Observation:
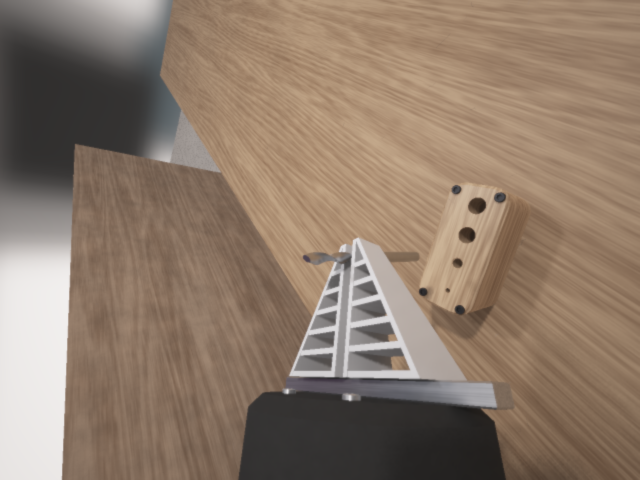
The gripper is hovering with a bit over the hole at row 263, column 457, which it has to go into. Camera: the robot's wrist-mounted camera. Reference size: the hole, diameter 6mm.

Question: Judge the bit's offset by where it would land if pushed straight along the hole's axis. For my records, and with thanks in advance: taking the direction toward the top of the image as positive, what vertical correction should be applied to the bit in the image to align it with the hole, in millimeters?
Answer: -4.4 mm

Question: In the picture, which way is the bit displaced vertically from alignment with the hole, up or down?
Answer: Up

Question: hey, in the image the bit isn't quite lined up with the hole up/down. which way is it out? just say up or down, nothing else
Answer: up

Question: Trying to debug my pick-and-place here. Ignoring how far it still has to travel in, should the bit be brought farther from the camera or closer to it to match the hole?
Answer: Closer

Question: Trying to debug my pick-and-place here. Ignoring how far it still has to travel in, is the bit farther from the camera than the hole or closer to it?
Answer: Farther

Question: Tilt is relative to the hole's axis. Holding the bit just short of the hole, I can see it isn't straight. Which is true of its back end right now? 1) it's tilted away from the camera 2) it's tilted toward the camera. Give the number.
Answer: 1

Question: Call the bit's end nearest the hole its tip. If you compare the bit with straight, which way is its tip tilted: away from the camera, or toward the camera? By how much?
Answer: Toward the camera, 3 degrees
